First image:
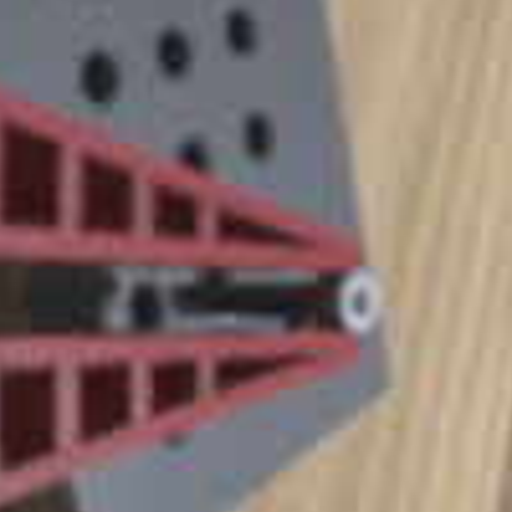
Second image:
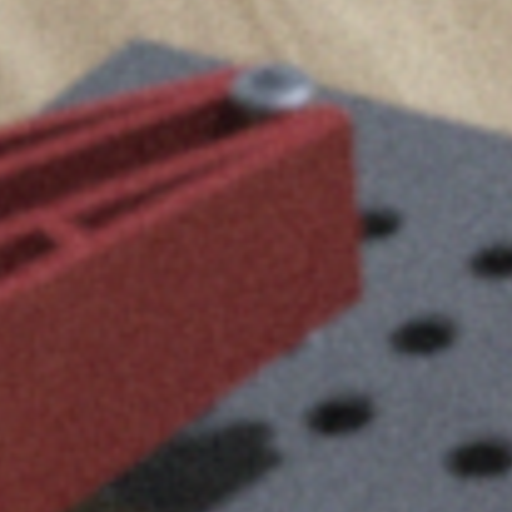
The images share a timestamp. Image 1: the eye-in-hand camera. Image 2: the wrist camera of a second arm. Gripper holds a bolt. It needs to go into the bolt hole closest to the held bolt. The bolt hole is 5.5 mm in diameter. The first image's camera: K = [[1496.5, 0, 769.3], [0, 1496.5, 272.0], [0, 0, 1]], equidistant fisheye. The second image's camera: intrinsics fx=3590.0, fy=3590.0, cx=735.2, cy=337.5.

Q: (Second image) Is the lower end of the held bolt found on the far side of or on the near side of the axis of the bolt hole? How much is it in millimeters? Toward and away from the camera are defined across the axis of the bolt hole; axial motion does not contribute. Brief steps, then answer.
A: The second image: tip at [292, 343], bolt hole at [335, 412]
The first image: tip at [180, 299], bolt hole at [147, 308]
Let g be the gap along the axis, d the offset away from the second image's camera, and s the offset to the right in the second image
s ≈ -2.9 mm
In the second image it looks 5.4 mm out along the axis: 0.83 g + 0.56 d = 5.4
In the first image it looks -1.0 mm across the axis (down is positive): -0.81 d + 0.58 s = -1.0
Solving: g = 7.1 mm, d = -0.8 mm
So: near side, 0.8 mm
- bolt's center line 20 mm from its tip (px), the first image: [337, 301]
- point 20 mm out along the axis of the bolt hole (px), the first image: [295, 311]
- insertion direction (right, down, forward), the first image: [-0.95, 0.00, 0.31]
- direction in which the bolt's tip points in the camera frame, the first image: [-0.95, 0.00, 0.31]
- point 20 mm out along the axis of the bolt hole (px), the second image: [320, 188]
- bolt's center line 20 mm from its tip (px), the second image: [275, 112]
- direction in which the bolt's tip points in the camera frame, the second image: [-0.01, 0.84, 0.55]
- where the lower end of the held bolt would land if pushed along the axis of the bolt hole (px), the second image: [297, 421]
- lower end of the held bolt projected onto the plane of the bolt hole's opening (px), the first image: [130, 298]

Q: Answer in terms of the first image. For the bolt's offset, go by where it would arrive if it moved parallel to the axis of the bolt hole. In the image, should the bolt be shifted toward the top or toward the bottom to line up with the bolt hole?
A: Toward the bottom

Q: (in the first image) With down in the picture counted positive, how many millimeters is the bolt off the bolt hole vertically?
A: -1.0 mm

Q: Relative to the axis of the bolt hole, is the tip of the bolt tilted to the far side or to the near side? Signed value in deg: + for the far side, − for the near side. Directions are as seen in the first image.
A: 0
